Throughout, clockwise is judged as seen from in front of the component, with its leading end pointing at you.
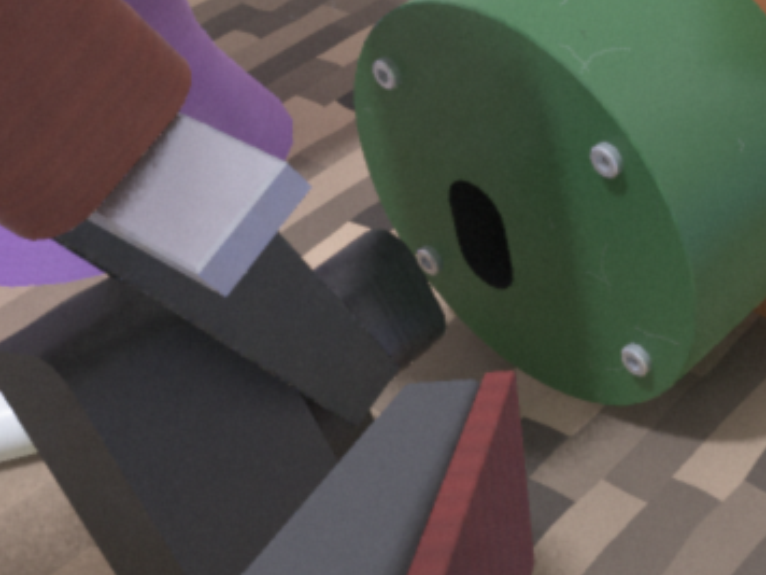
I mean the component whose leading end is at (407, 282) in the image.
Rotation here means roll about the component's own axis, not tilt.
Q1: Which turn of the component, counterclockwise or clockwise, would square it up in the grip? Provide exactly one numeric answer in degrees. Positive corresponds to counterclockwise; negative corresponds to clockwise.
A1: +22

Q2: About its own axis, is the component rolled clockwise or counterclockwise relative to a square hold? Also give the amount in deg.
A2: Clockwise, 22°
